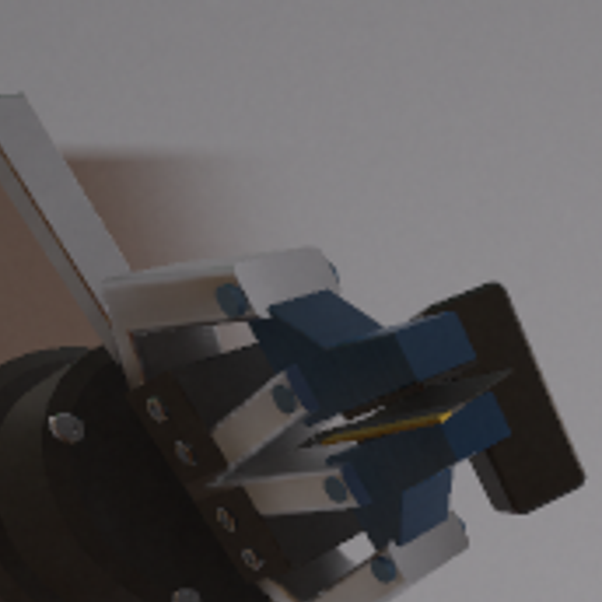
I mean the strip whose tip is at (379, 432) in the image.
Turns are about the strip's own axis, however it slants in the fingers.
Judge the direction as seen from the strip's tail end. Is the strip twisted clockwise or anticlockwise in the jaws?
Anticlockwise
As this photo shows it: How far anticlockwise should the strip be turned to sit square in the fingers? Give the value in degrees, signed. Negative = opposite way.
8.7
